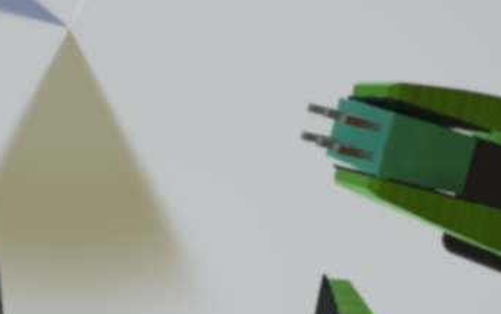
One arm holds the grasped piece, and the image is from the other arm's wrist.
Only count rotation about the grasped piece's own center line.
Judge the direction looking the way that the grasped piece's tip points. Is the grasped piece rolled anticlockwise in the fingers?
Yes

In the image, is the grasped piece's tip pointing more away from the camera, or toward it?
Toward

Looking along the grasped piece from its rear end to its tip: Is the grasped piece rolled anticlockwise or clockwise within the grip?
Anticlockwise

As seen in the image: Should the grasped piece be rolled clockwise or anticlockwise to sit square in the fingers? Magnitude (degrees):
6 deg anticlockwise
